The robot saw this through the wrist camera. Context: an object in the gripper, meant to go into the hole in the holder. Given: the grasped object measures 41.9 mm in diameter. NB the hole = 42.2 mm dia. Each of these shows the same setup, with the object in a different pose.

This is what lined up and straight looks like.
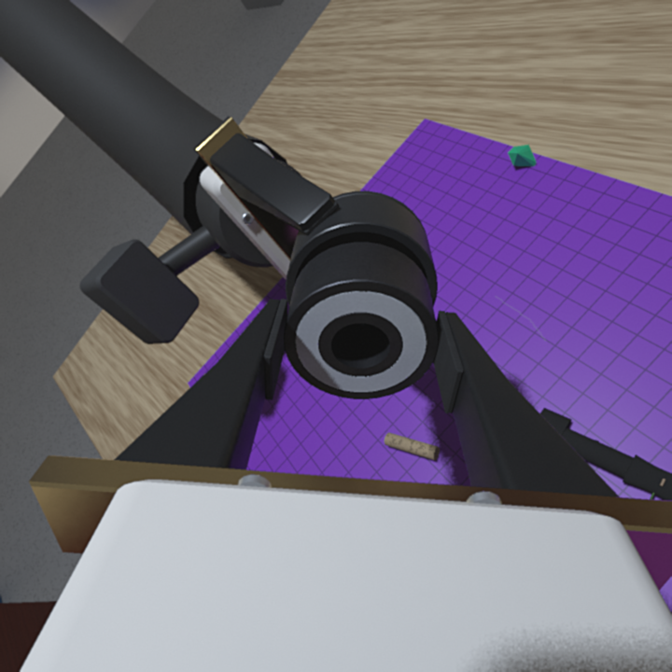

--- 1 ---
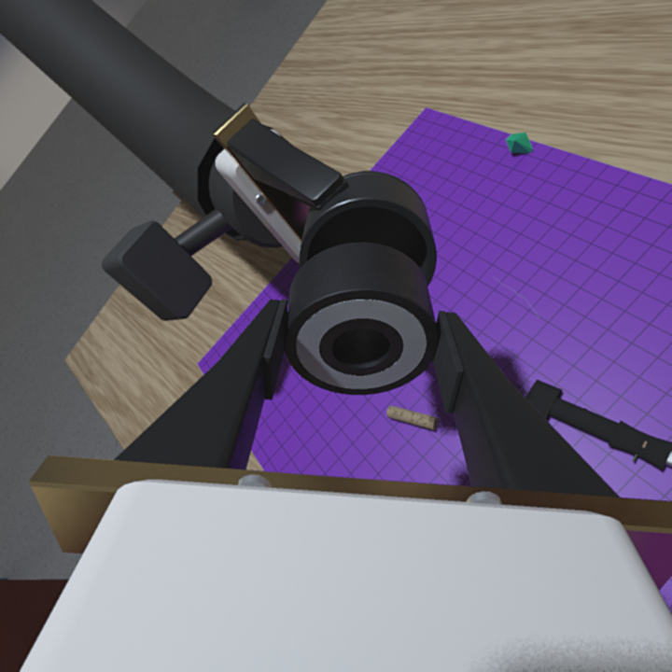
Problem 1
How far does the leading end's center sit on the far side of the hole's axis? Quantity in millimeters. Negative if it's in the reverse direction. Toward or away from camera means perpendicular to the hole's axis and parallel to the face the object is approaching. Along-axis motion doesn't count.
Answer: -1.9
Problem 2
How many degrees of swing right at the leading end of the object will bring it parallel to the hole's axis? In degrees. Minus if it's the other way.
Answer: 3
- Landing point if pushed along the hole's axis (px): [359, 259]
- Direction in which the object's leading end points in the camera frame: [0.00, -0.71, 0.70]
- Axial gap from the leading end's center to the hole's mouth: 25.0 mm

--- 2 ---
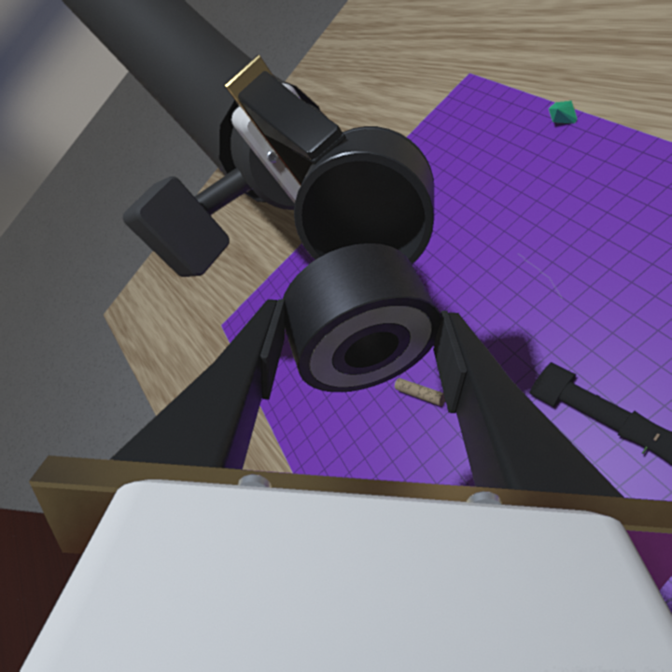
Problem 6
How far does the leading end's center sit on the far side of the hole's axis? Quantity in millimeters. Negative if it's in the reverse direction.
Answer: 7.7
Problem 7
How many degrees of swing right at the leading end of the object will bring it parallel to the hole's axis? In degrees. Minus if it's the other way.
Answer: 28
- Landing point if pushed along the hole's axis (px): [362, 243]
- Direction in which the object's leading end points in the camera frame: [-0.30, -0.76, 0.57]
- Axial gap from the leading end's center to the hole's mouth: 32.1 mm

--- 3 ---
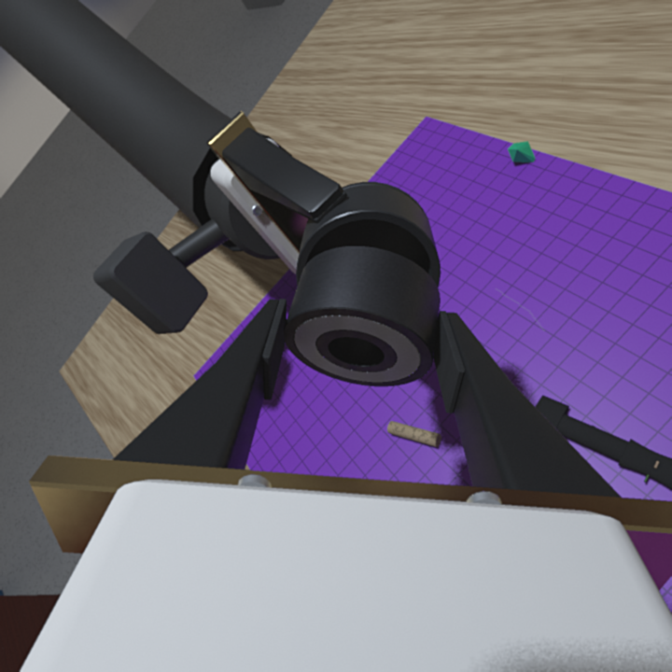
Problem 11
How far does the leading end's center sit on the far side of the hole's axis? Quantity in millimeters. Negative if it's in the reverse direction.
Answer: -4.2
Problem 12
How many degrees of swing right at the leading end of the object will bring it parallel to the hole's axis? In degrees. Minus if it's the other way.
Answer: -11
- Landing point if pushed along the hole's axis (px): [368, 268]
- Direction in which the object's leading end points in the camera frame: [0.22, -0.84, 0.50]
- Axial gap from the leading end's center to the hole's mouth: 16.1 mm

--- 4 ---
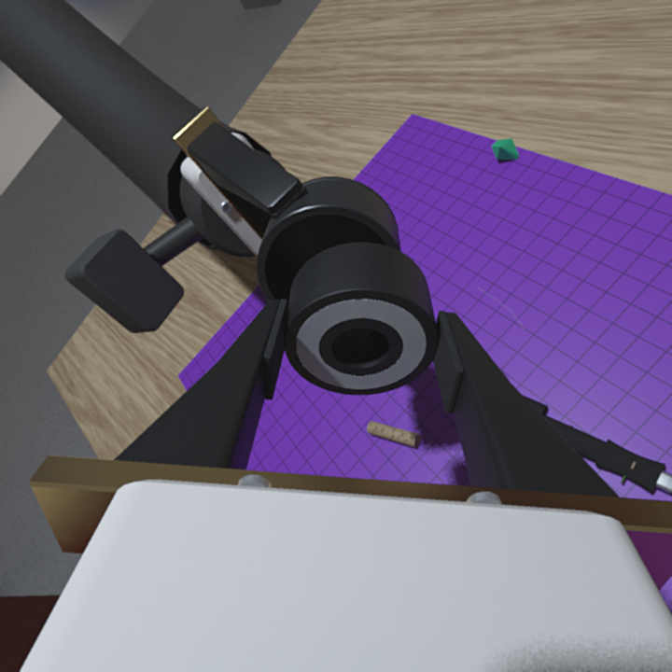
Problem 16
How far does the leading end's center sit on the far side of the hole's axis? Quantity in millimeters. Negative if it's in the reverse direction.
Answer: 0.5
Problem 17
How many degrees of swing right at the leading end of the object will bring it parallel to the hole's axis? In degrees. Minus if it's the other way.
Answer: 2
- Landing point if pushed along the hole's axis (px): [359, 279]
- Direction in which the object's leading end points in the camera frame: [0.01, -0.71, 0.71]
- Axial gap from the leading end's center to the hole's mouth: 12.7 mm

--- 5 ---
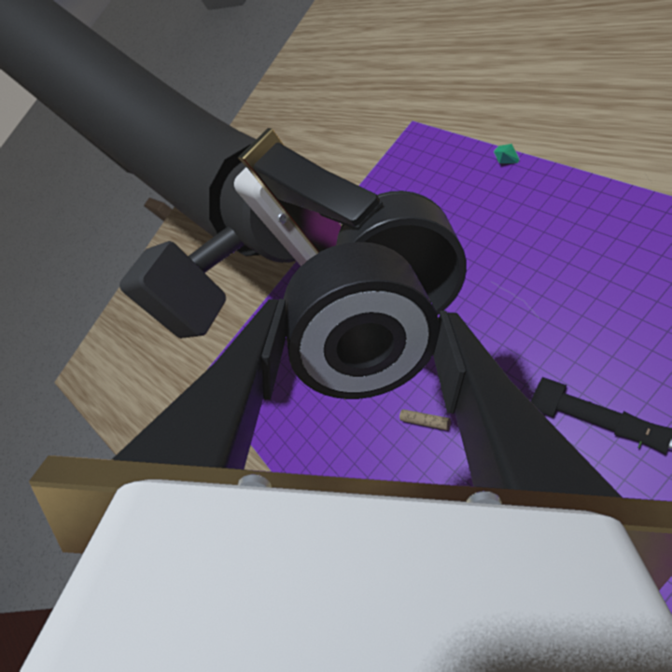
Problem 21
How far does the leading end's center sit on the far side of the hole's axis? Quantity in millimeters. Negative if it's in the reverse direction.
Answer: -13.9
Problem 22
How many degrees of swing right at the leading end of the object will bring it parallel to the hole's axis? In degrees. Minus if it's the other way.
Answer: 7
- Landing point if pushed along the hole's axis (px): [347, 255]
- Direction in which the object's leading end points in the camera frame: [-0.16, -0.62, 0.77]
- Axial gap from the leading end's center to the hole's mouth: 30.5 mm

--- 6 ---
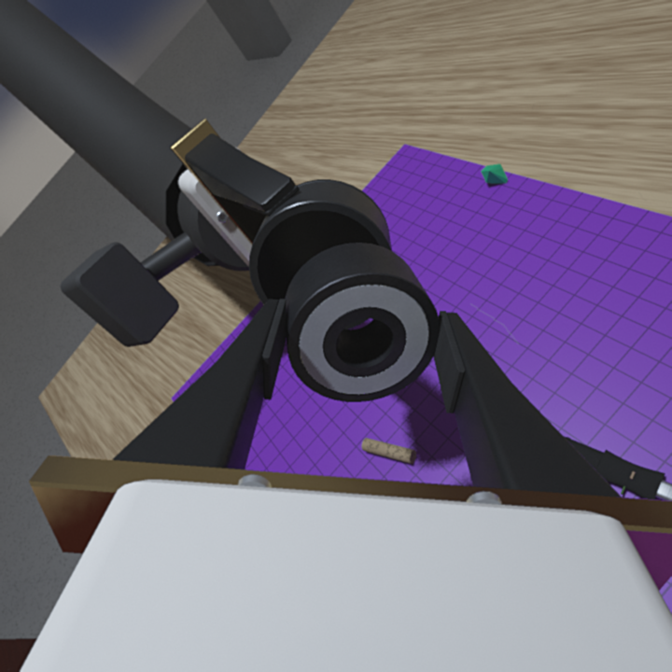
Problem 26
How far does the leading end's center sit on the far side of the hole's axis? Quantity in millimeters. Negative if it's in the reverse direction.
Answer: 3.4
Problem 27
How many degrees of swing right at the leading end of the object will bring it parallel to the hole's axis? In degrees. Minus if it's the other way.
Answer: 10
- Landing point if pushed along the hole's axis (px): [353, 285]
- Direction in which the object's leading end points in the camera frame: [-0.13, -0.54, 0.83]
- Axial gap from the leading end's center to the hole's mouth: 14.6 mm

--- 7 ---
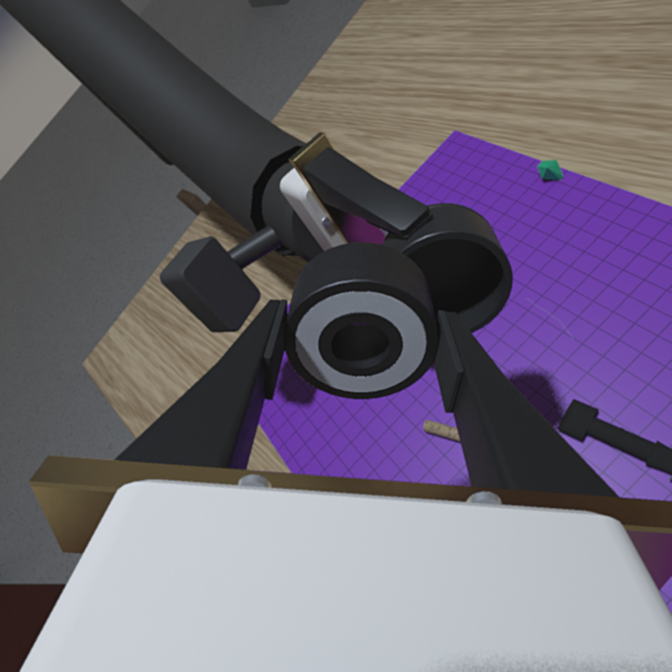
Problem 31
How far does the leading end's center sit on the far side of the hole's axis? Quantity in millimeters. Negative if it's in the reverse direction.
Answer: -19.1
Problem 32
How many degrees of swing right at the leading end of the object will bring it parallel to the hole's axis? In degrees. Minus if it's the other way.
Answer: 0
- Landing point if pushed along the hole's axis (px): [361, 258]
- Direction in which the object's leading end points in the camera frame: [0.05, -0.62, 0.78]
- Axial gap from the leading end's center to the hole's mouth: 29.0 mm
